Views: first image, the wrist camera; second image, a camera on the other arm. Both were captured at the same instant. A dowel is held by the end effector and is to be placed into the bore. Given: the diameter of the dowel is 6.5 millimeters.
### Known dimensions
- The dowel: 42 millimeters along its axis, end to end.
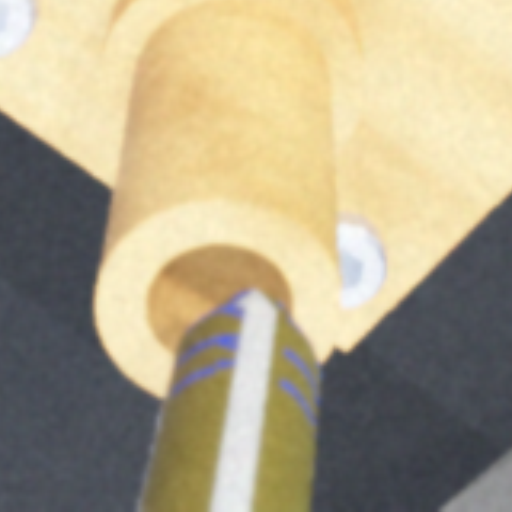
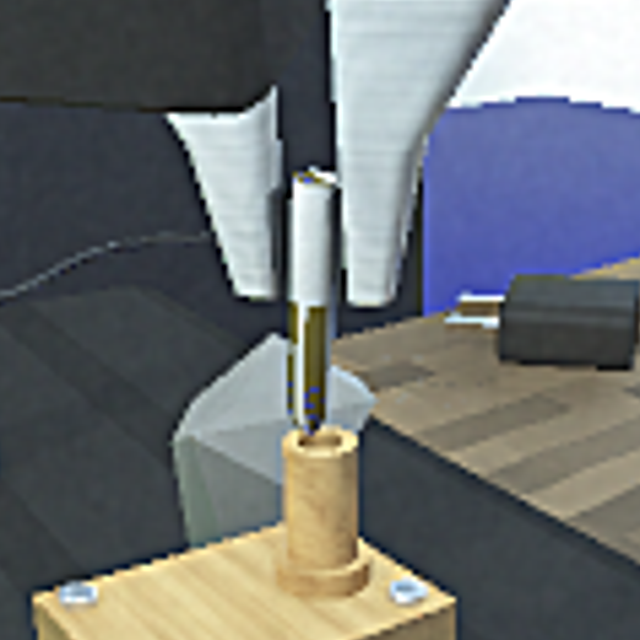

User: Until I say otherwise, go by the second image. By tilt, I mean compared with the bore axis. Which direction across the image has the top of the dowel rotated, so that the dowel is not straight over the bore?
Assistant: Right

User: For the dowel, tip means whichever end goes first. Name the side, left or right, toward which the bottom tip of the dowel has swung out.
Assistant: left

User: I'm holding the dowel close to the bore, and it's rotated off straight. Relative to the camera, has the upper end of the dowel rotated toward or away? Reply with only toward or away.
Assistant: toward

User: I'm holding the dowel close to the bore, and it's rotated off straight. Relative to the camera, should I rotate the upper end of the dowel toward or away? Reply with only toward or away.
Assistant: away

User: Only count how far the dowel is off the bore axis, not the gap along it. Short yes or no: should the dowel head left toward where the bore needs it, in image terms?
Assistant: No

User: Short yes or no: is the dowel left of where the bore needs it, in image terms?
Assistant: Yes

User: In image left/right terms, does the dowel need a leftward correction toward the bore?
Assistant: No
